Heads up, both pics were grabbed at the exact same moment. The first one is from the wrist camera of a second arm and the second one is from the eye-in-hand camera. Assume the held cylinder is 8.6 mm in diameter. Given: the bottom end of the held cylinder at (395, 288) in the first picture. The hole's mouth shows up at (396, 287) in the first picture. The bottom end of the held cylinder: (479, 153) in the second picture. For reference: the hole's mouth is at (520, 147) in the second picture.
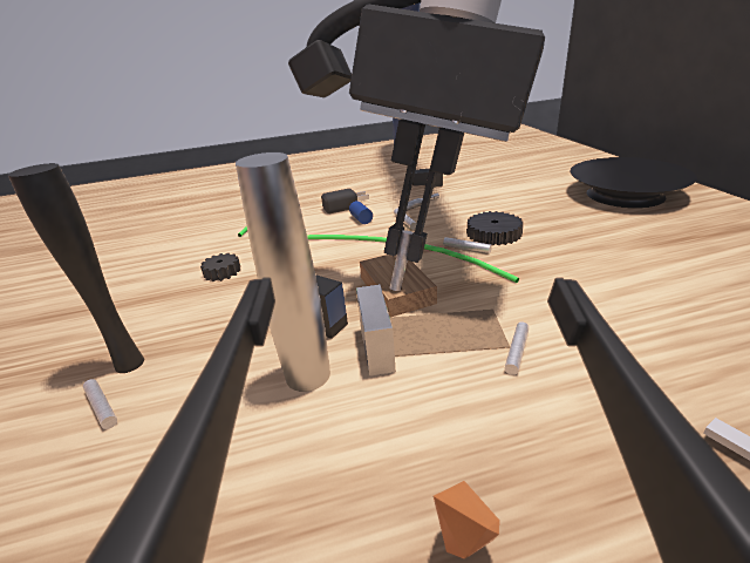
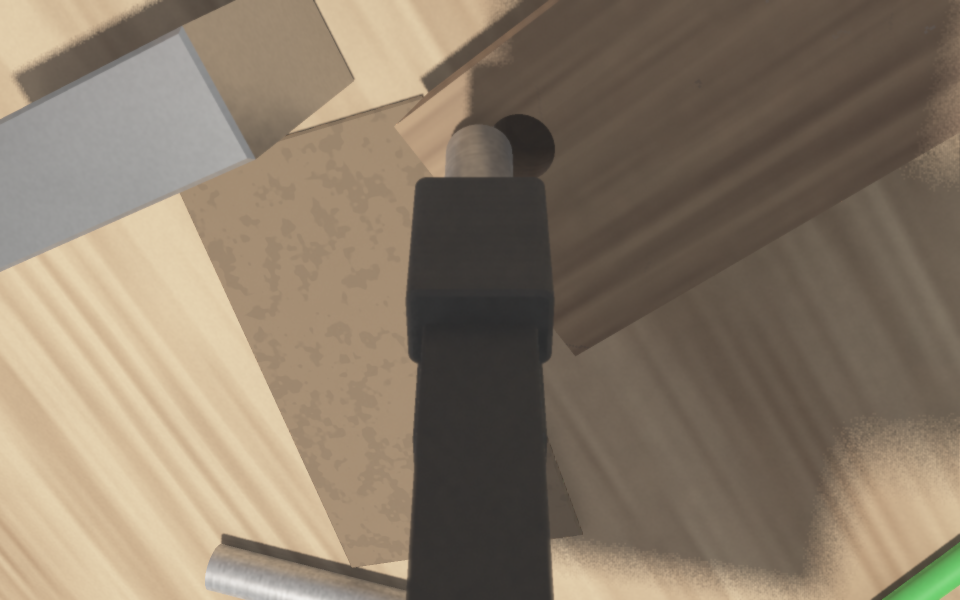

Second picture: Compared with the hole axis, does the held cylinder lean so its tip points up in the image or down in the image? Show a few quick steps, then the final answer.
Tip at (479, 153)
10 mm back along its center line: (478, 195)
If it were straight, that would be at (459, 179)
The difference has a component of 15.8 px down in the image
At about 7.73 px/mm, that's 15.8 / 7.73 = 2.0 mm
Its rear end leans asin(2.0 / 10) = 12° that way, so its tip points up in the image
So: up

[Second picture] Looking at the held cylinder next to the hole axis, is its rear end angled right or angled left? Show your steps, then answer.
Tip at (479, 153)
10 mm back along its center line: (478, 195)
If it were straight, that would be at (459, 179)
The difference has a component of 18.1 px right
At about 8.0 px/mm, that's 18.1 / 8.0 = 2.3 mm
Its rear end leans asin(2.3 / 10) = 13° that way, so its tip points left
So: right

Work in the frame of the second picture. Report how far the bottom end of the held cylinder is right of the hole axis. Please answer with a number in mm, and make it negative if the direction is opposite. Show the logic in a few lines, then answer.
Tip at (479, 153), hole at (520, 147)
Gap along the axis ≈ 2.4 mm
Pushed straight in, it lands at (483, 148)
Its miss has a component of 37.6 px left
Scale that way ≈ 7.52 px/mm
Offset = 37.6 / 7.52 = 5.0 mm
So: -5.0

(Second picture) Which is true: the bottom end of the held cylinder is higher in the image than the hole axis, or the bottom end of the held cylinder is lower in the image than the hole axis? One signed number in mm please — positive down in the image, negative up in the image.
0.4
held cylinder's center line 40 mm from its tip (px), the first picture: (406, 238)
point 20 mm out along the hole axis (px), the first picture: (395, 265)
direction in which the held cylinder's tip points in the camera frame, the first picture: [-0.19, 0.91, 0.37]
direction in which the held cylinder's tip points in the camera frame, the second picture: [0.00, -0.62, 0.79]
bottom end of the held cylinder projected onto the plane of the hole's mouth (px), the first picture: (395, 291)

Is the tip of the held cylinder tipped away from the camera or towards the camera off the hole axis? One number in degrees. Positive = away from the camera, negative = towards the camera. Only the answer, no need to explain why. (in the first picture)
-9

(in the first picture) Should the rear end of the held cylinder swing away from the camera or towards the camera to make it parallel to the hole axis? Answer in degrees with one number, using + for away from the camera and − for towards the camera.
-9
